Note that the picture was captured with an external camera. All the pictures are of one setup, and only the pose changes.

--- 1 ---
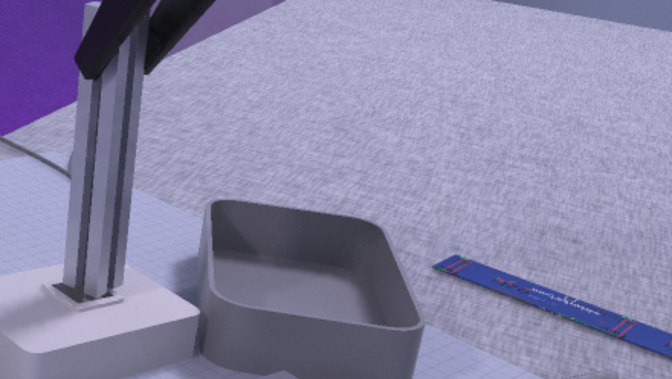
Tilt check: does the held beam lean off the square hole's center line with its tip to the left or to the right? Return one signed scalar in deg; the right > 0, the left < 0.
2

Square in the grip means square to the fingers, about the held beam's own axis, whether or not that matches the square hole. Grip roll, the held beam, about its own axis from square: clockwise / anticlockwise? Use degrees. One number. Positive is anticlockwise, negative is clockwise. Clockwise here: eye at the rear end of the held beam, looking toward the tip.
14

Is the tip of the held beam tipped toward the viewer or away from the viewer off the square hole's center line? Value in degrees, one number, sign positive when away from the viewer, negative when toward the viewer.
3

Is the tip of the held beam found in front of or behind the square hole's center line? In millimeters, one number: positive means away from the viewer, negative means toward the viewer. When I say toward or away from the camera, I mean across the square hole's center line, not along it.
5
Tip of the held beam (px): (92, 283)
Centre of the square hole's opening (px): (82, 290)

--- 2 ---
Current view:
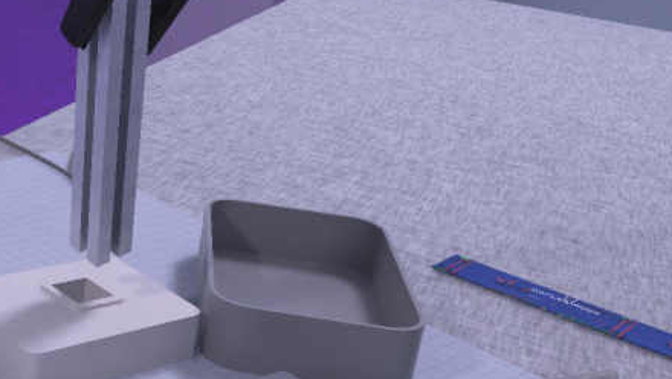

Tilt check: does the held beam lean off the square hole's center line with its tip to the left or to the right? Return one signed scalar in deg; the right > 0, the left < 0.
3

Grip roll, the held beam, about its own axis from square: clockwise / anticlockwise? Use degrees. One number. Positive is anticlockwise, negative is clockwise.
6

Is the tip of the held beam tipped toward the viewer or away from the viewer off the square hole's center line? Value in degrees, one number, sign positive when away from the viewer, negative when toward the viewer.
16

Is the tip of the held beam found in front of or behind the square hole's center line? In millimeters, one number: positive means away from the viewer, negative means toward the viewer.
-1
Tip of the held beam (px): (100, 248)
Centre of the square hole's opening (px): (82, 290)

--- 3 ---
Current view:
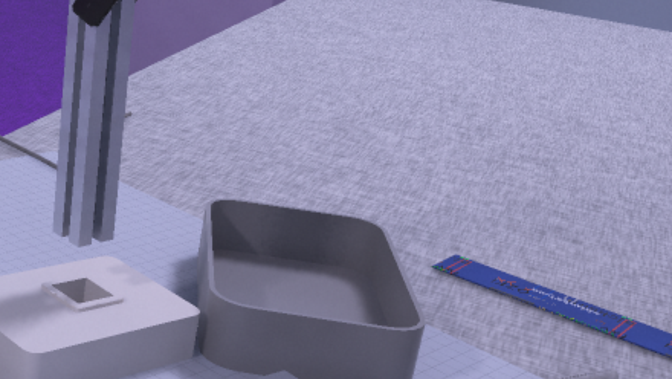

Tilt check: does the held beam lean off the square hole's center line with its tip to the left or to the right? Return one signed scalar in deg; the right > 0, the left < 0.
3

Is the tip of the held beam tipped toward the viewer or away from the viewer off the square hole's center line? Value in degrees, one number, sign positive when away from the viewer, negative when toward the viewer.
1

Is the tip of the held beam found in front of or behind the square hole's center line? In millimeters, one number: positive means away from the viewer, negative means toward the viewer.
4
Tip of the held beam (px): (82, 235)
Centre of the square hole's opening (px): (82, 290)

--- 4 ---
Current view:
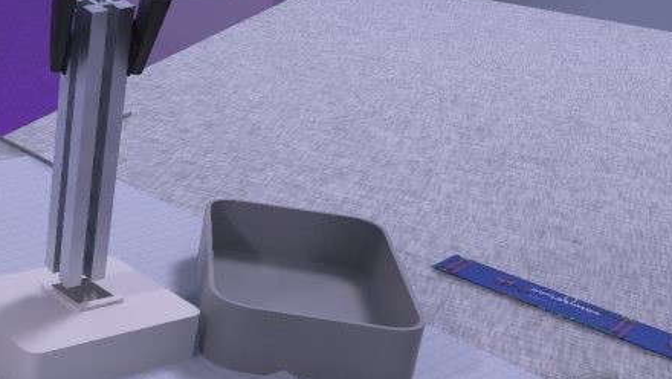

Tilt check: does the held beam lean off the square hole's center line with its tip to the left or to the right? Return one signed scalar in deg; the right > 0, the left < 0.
2

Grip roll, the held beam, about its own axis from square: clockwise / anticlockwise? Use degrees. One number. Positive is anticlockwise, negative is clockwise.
24

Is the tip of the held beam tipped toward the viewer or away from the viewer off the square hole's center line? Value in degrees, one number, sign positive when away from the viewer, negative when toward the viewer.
11

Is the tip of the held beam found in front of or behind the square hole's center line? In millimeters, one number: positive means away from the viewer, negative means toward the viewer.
-4
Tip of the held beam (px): (74, 271)
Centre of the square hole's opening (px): (82, 290)

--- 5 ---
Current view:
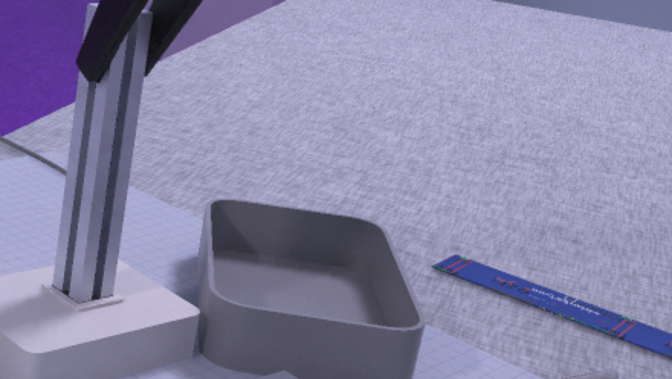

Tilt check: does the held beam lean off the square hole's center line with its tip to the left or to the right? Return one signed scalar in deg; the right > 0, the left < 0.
0

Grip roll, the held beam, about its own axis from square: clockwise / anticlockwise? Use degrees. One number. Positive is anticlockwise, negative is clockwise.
0

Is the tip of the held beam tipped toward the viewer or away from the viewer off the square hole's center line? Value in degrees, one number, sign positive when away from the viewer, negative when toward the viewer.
0

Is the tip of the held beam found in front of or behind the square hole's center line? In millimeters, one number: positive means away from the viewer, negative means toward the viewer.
0
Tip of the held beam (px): (82, 290)
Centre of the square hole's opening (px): (82, 290)

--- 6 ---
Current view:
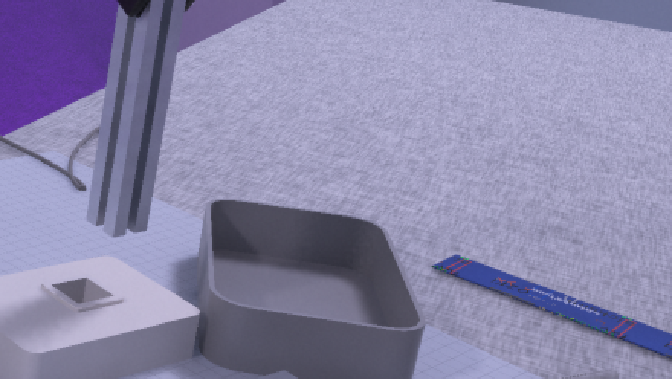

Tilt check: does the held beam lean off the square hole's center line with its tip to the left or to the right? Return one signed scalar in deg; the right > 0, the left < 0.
-1

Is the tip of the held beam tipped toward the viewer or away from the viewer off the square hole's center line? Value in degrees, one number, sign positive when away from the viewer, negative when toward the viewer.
3

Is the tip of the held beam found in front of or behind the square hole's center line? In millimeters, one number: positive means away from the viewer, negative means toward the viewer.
10
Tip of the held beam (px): (116, 225)
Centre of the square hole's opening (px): (82, 290)

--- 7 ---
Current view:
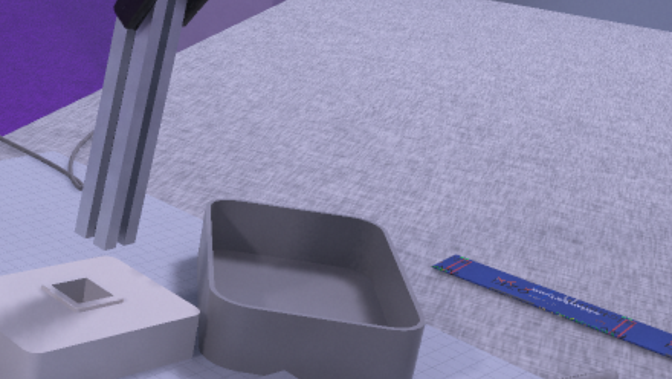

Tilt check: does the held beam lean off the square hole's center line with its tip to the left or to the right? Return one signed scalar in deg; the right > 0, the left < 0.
-3

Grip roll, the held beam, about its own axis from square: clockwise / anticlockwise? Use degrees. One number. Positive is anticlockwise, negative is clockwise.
6

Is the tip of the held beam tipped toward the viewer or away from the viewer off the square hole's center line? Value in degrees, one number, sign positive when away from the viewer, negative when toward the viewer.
2

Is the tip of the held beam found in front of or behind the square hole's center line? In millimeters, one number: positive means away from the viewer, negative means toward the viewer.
6
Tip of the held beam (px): (104, 237)
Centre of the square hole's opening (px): (82, 290)

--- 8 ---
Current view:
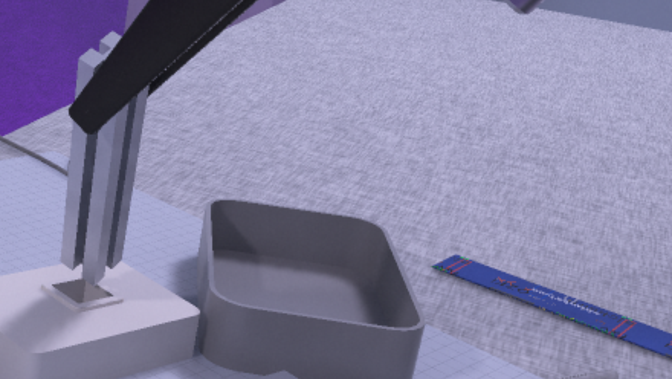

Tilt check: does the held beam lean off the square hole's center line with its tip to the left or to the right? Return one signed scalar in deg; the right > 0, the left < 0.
0

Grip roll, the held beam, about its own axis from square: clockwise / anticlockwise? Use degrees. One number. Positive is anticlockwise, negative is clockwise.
-8

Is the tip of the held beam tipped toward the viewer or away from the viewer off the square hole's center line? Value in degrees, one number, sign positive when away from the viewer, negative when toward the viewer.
32

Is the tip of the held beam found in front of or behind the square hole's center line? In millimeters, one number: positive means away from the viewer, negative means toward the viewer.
1
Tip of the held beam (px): (91, 260)
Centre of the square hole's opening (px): (82, 290)
